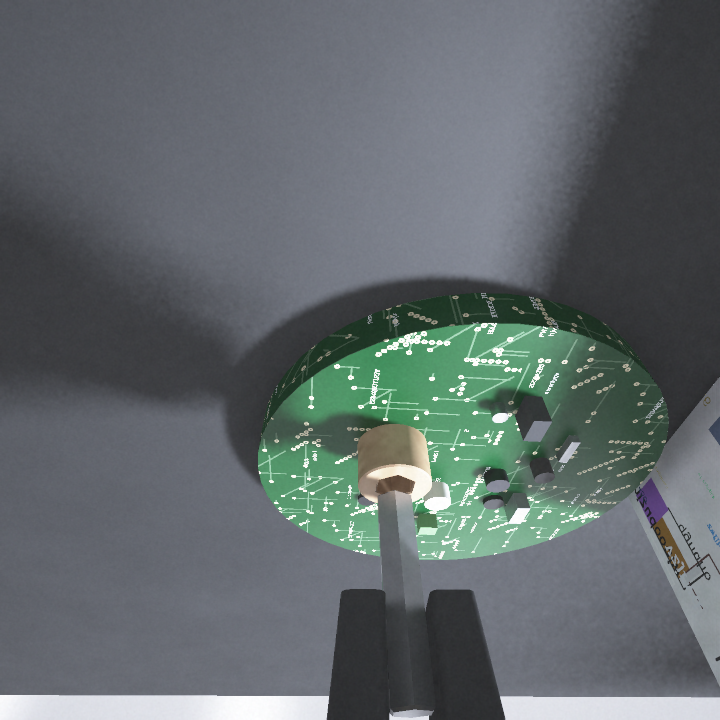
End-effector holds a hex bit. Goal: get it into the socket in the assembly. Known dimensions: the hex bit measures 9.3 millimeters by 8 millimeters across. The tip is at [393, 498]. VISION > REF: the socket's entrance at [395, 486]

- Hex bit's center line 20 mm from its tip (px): [401, 584]
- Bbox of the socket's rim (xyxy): [376, 476, 413, 496]
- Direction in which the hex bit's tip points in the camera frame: [-0.03, -0.69, 0.72]
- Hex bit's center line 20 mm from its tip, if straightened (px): [400, 584]
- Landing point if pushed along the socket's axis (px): [393, 491]

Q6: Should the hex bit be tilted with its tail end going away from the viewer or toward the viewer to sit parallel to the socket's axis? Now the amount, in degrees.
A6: Toward, 0.9°

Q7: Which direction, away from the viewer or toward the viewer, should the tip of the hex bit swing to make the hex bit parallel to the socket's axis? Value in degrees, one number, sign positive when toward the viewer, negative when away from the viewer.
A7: -0.9

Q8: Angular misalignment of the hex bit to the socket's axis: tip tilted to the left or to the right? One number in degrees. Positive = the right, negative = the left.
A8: -0.9

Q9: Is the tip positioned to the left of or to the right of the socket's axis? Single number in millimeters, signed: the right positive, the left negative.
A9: -0.5

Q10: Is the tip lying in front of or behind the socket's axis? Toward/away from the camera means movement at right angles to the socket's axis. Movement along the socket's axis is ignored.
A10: Behind

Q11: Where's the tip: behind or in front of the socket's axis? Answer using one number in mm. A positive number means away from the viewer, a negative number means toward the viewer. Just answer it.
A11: 2.2
